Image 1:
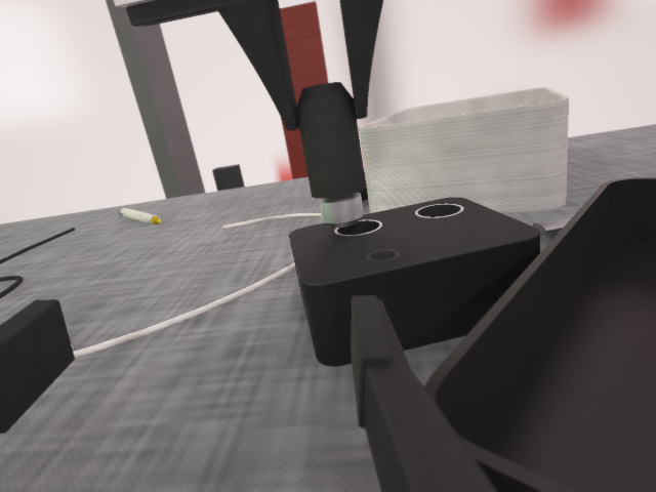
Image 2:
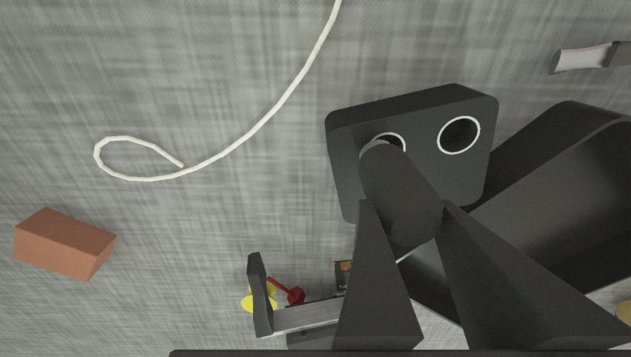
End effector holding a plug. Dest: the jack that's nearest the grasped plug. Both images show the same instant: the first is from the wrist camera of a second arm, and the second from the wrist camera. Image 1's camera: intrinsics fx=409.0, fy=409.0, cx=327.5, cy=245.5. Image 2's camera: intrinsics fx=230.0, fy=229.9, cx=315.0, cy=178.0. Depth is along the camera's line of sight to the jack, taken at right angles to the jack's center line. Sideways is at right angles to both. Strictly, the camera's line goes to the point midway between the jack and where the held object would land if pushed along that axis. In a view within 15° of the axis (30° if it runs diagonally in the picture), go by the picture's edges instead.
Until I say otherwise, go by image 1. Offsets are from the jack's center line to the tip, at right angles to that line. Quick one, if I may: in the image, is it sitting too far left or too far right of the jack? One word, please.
left

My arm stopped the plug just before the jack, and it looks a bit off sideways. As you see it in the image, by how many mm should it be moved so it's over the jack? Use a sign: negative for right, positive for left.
-5.9 mm

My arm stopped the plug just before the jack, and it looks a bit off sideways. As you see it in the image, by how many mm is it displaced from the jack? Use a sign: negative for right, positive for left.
+5.9 mm

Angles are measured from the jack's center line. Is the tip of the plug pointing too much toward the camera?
Yes

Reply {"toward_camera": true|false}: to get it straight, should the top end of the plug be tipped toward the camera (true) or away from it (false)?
{"toward_camera": true}

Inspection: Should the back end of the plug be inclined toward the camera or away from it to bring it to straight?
The back end should be inclined 2° toward the camera.
